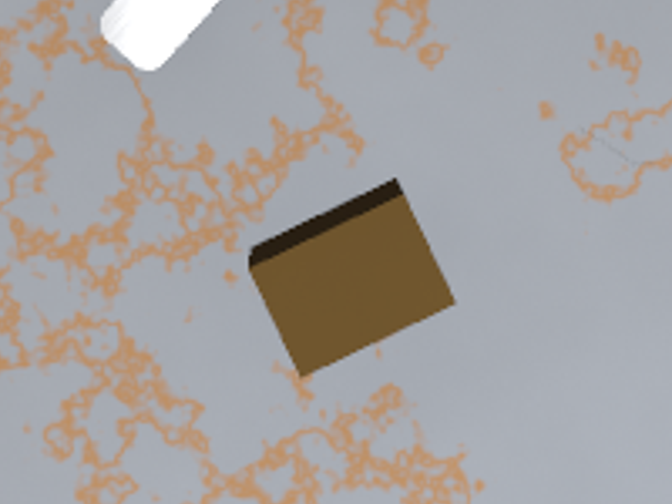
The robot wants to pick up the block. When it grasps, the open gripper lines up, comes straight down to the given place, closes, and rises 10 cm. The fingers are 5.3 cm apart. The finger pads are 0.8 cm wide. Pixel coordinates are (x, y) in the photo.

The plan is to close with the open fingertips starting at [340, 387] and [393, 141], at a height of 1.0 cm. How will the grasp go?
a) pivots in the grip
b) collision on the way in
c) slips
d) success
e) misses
d
